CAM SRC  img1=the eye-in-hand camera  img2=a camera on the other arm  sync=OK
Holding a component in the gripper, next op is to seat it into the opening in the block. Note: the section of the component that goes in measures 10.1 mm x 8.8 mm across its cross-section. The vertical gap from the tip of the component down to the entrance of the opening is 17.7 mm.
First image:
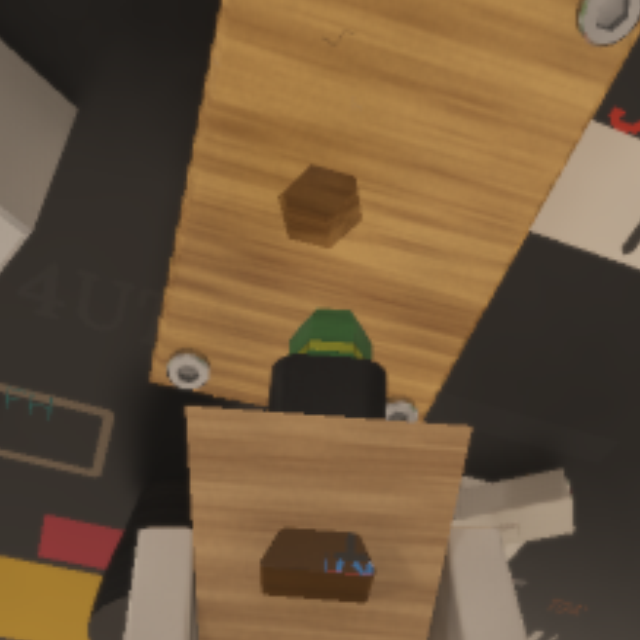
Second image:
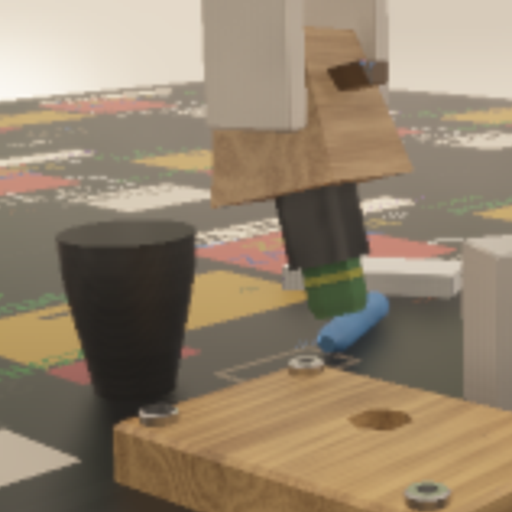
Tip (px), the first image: (332, 329)
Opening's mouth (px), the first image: (320, 208)
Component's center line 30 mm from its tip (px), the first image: (316, 546)
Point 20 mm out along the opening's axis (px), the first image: (328, 293)
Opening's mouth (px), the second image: (380, 419)
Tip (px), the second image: (341, 314)
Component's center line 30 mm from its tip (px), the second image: (305, 138)
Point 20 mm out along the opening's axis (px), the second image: (377, 303)
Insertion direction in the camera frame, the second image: [0.01, 0.98, 0.19]
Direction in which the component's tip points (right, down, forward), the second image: [0.20, 0.98, 0.00]
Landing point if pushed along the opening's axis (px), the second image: (343, 416)
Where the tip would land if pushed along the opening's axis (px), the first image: (324, 254)

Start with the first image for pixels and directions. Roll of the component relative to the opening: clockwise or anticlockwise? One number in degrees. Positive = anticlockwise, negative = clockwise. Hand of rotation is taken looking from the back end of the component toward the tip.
15

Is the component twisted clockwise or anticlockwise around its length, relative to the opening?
Anticlockwise

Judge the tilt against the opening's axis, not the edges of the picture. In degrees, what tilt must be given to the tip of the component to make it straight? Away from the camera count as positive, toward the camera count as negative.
+13°

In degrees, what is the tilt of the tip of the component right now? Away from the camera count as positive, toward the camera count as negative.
-13°

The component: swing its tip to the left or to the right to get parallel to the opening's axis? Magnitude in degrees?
Left, 7°

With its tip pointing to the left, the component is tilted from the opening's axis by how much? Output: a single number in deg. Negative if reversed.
-7

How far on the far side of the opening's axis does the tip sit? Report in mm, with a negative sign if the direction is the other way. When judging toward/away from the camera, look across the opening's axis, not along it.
6.5

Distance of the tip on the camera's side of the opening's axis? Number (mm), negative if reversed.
-6.5

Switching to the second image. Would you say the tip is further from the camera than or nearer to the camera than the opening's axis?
Further

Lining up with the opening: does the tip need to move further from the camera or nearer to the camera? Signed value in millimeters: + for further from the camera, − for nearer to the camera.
-2.2
